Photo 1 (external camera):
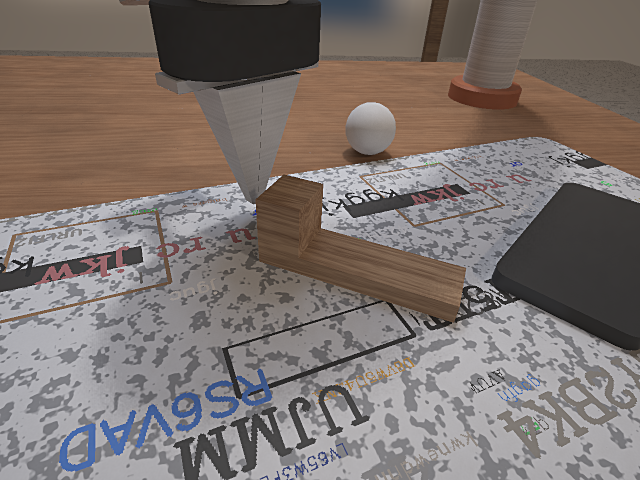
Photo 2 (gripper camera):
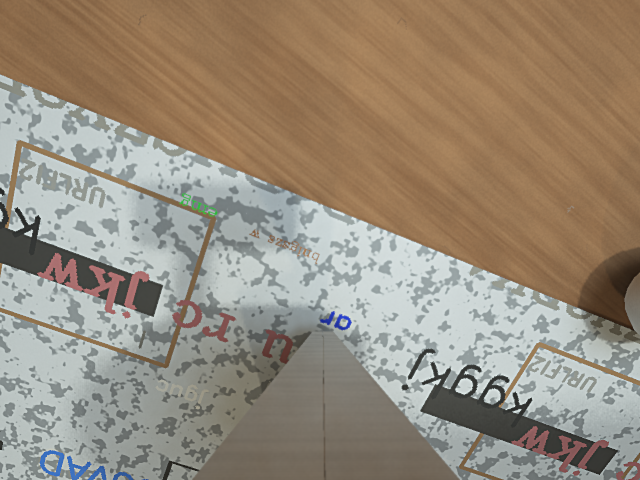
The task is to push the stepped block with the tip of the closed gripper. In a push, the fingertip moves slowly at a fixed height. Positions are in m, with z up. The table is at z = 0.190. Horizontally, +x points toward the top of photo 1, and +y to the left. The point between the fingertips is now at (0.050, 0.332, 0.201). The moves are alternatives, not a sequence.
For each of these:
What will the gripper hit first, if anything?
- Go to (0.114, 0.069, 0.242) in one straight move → Nothing
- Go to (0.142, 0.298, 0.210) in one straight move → Nothing
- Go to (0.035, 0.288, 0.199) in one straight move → The stepped block
